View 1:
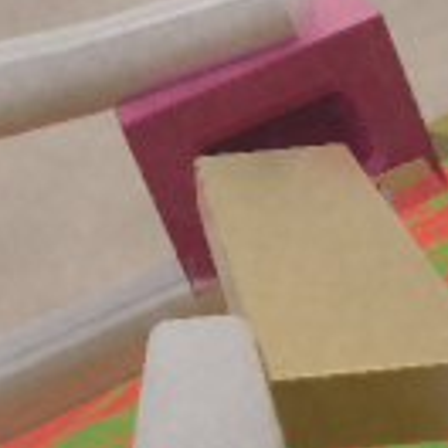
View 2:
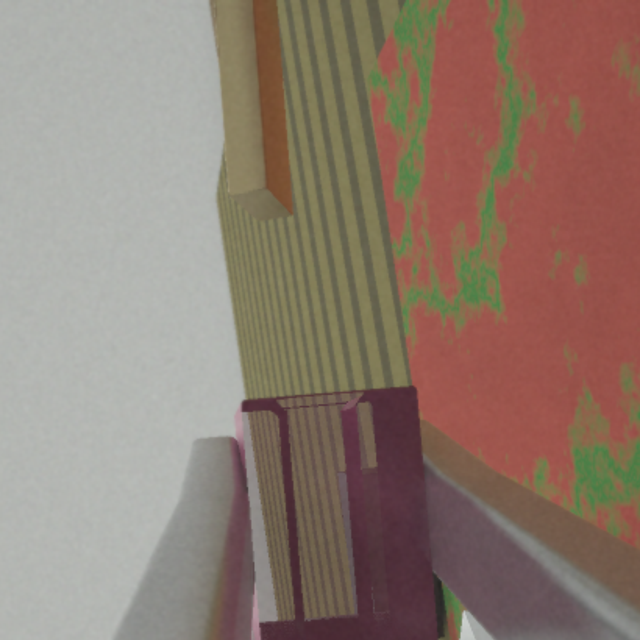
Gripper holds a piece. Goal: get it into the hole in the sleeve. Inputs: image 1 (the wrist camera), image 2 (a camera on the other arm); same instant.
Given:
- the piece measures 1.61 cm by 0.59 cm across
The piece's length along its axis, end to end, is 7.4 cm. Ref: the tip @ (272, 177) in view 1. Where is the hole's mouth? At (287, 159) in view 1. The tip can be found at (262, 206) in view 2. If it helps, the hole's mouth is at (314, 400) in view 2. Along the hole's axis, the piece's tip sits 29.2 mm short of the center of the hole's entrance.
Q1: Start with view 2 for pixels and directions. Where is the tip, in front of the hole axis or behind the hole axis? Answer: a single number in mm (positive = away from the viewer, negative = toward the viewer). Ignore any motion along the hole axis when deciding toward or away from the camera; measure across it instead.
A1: -4
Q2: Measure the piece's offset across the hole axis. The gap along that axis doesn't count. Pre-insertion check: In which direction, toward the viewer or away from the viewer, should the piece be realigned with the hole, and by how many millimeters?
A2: Away from the viewer, 4 mm
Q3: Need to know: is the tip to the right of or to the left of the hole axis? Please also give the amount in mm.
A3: Left, 5 mm
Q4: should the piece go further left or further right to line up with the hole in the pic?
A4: further right
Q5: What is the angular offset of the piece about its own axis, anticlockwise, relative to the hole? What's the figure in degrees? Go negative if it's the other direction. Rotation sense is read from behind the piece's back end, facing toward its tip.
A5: -18
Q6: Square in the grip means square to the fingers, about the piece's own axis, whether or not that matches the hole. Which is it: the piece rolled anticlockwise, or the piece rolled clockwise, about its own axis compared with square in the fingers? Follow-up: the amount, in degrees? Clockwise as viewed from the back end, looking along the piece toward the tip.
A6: 0 deg
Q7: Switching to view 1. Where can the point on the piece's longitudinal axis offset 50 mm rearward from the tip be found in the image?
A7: (338, 311)
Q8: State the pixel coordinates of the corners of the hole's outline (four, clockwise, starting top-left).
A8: (193, 154), (350, 87), (380, 163), (225, 229)
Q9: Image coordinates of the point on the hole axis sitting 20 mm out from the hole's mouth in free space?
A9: (307, 195)
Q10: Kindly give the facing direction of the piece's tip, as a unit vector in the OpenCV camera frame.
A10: [-0.06, -0.29, 0.96]
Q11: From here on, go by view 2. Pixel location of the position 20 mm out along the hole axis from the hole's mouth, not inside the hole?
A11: (303, 269)
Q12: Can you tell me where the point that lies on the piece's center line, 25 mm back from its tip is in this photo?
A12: (249, 38)
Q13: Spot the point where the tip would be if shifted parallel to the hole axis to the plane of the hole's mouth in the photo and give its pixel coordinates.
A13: (278, 402)
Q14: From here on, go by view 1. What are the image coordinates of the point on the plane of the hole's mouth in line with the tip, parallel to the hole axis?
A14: (246, 126)
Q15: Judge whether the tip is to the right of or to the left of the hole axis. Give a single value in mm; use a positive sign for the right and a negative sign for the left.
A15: -5
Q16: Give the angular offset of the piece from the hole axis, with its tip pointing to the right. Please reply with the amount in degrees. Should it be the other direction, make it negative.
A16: 0
